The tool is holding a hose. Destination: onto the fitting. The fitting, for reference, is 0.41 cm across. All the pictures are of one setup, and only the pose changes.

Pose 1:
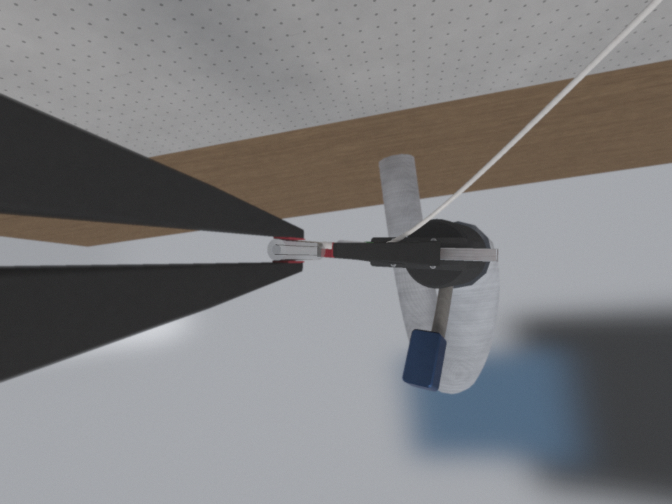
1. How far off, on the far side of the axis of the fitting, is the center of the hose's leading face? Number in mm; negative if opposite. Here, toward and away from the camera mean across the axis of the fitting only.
0.0
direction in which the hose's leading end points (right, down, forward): [0.42, 0.01, 0.91]

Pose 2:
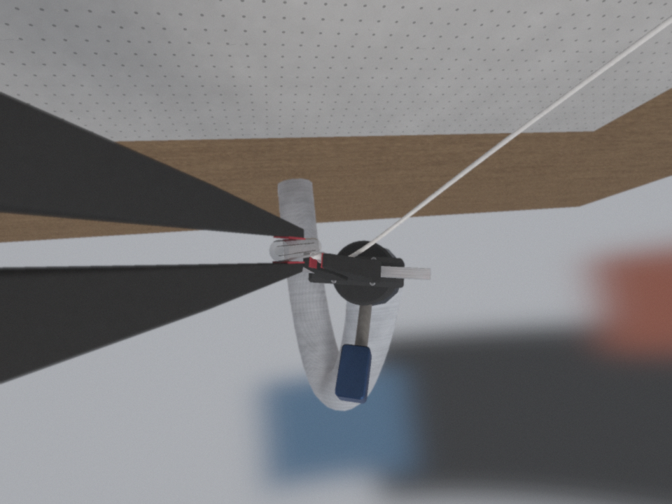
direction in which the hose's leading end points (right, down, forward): [0.33, -0.06, 0.94]

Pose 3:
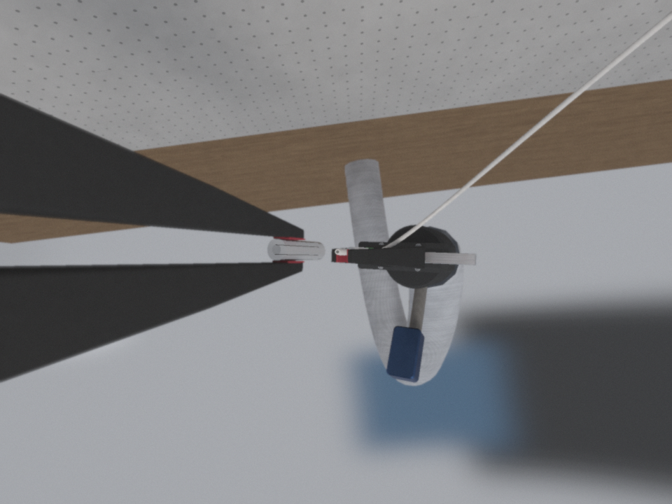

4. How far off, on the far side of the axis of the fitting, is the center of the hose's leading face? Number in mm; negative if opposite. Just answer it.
0.0
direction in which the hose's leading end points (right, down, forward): [0.42, 0.01, 0.91]

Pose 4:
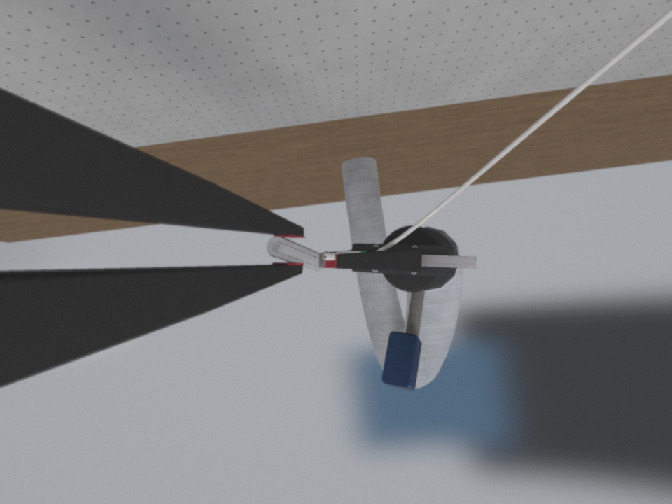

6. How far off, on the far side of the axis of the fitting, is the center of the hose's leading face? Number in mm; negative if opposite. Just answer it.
+0.5
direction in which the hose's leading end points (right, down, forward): [0.44, 0.21, 0.87]

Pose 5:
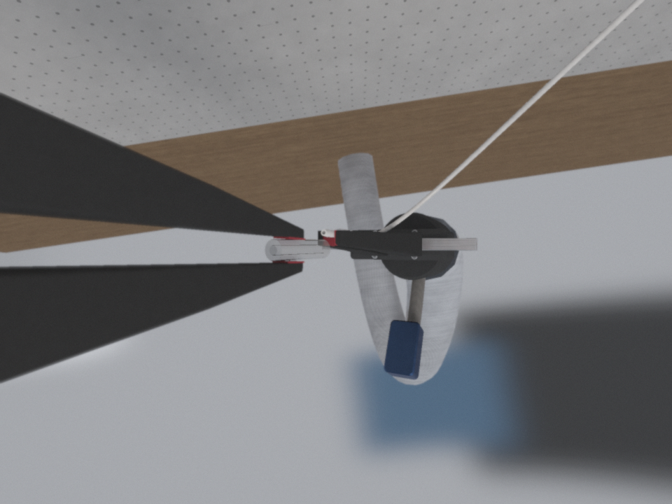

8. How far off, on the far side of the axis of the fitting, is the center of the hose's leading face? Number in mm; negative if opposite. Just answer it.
-0.7
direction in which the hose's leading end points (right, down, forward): [0.54, -0.02, 0.84]

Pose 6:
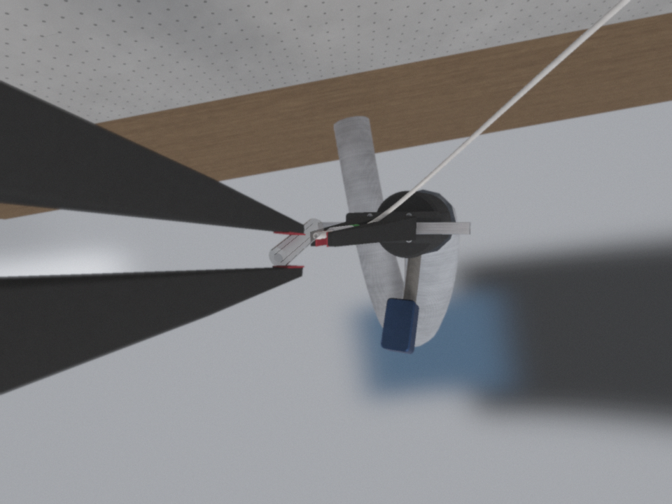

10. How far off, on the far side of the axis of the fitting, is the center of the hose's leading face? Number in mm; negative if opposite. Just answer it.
-2.4
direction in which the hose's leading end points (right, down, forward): [0.38, -0.41, 0.83]

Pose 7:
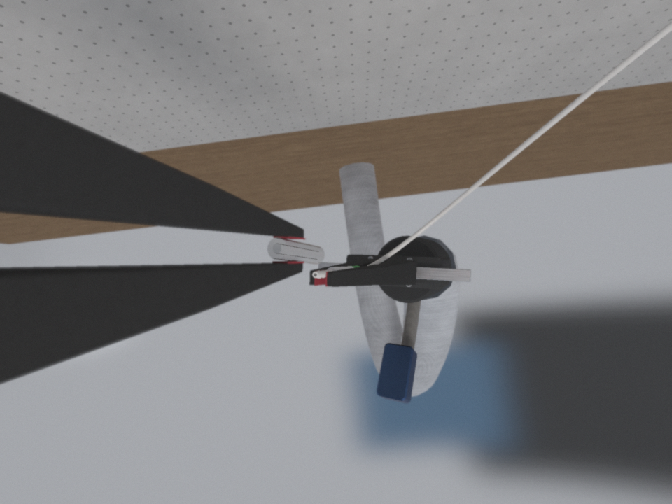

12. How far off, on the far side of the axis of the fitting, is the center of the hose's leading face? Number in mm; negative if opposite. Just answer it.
-2.0
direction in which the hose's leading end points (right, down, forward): [0.41, 0.09, 0.91]

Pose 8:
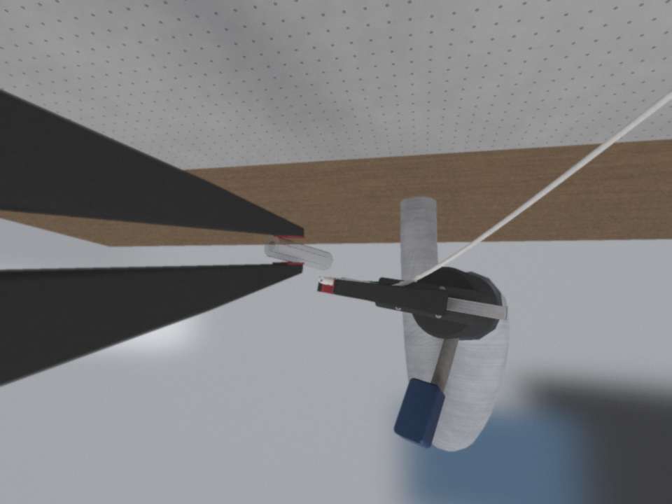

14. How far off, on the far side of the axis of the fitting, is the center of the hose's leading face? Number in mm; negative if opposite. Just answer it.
-0.8
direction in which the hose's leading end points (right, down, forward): [0.60, 0.19, 0.77]
